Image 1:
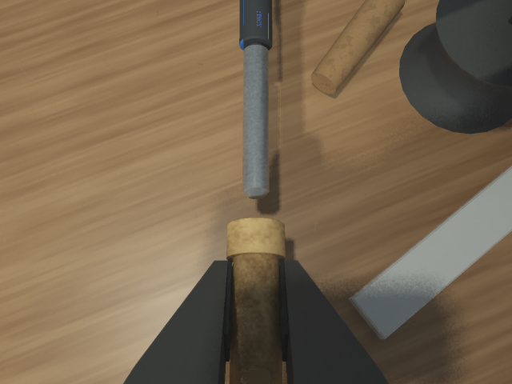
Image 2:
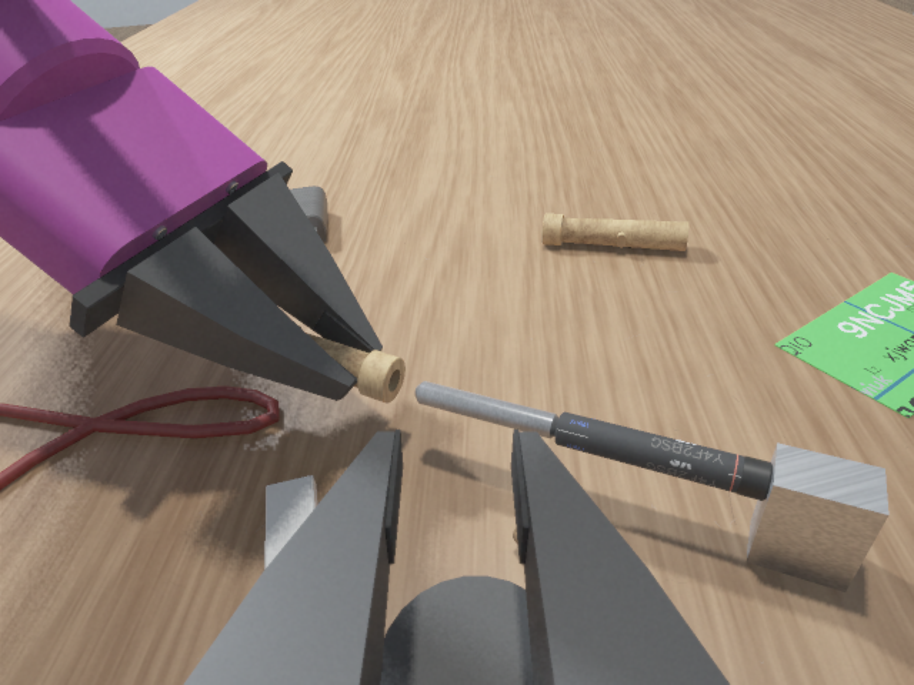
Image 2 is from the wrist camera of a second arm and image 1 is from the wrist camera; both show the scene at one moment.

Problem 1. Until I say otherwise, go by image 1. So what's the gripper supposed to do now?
Swing the held piece's rear end 5° farther from the camera, pivoting on its leading end. Move the held piece 2.3 mm farther from the camera. Then slide it straight on.

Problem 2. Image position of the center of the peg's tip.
[255, 197]

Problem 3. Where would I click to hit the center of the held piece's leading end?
[256, 225]

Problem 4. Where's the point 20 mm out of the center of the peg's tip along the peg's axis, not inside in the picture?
[255, 264]

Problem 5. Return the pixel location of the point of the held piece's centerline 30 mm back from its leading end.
[256, 333]

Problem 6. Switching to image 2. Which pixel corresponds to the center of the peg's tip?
[417, 391]

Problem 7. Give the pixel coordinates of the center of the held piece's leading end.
[394, 380]

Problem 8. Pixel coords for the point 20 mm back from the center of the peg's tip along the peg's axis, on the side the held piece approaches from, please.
[368, 378]

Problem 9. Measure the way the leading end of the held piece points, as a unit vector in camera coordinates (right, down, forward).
[0.91, 0.26, -0.32]

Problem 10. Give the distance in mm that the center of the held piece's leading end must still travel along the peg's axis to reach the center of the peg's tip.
8.9 mm

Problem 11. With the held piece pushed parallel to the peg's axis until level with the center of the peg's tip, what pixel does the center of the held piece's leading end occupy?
[416, 386]

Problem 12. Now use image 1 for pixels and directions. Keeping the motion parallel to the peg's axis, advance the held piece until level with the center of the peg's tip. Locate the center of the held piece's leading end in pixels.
[256, 195]
